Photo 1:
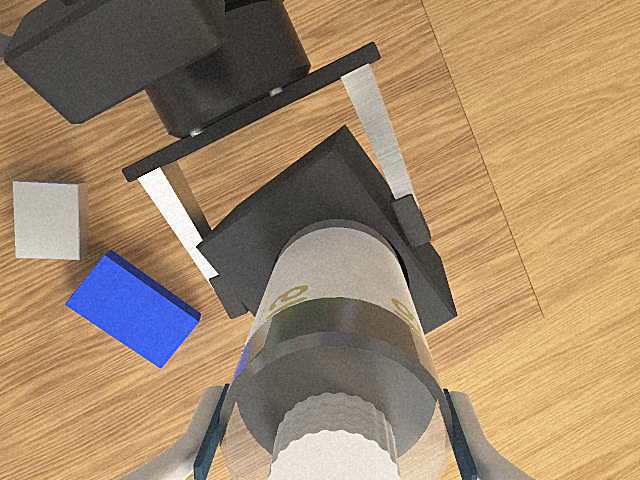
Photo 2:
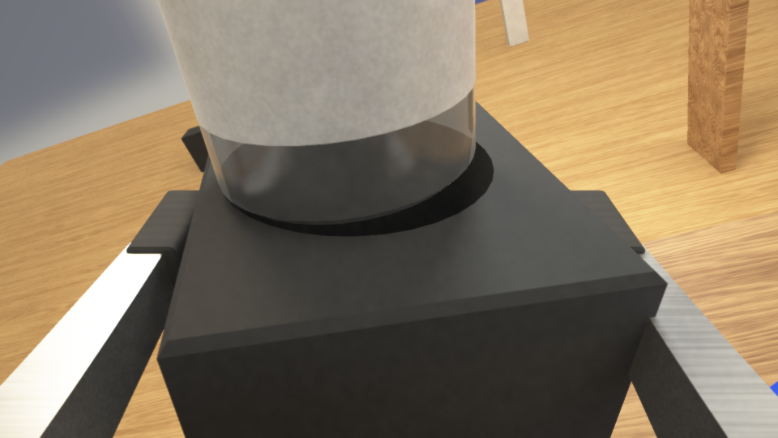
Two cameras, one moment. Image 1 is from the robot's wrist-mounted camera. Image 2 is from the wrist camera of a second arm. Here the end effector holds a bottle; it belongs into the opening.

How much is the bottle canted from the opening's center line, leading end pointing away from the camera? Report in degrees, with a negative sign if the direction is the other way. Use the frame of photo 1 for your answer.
4.2

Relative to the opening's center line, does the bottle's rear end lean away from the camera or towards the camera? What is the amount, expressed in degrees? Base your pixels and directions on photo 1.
Towards, 4.2 degrees

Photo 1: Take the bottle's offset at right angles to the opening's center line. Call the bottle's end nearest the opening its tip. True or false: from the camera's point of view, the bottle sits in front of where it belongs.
True

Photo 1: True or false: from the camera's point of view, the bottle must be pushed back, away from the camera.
True

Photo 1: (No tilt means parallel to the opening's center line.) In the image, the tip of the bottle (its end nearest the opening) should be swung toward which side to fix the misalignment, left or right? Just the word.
right

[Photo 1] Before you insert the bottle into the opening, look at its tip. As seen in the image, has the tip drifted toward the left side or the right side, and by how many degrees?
The left side, 3.8 degrees

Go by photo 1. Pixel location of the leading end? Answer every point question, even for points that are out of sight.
(337,279)

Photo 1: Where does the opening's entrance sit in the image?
(339,287)

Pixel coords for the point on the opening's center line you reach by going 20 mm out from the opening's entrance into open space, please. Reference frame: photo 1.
(334,309)

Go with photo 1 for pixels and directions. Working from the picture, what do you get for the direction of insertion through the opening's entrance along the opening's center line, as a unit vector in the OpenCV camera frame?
[0.11, -0.33, 0.94]

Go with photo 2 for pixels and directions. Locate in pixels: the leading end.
(348,159)

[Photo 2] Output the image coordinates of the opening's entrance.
(357,161)

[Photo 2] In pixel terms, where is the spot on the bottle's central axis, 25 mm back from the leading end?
(327,28)

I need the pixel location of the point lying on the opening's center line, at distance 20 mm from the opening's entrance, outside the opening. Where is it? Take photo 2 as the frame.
(353,63)

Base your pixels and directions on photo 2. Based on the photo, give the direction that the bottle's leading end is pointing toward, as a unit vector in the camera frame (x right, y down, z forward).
[0.10, 0.83, 0.55]

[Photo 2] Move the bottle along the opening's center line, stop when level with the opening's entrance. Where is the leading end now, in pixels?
(349,170)

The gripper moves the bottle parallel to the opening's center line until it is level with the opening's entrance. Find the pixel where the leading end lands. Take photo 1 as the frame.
(338,276)
